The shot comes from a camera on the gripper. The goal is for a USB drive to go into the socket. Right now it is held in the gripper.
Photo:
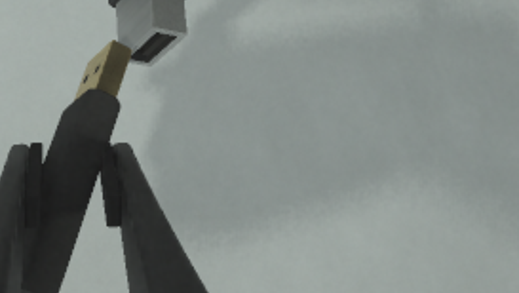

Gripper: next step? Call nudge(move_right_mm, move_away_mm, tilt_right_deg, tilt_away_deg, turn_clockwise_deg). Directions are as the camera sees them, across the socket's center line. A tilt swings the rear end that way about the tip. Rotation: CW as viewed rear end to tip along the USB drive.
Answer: nudge(8.3, -0.2, 19, 7, 0)
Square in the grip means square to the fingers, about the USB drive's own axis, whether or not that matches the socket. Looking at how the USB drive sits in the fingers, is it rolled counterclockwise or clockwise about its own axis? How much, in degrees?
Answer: clockwise, 24°
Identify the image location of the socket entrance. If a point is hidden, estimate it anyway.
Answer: (152, 47)
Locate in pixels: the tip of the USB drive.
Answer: (110, 55)
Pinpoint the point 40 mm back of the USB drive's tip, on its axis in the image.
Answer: (42, 246)
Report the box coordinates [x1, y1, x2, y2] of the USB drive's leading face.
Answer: [87, 38, 133, 71]
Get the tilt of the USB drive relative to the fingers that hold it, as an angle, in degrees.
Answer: 48°
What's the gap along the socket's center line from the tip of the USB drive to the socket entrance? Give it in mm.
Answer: 1 mm
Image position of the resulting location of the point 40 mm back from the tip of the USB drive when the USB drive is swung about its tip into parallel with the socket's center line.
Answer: (119, 264)
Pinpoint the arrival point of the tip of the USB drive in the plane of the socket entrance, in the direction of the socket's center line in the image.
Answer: (109, 50)
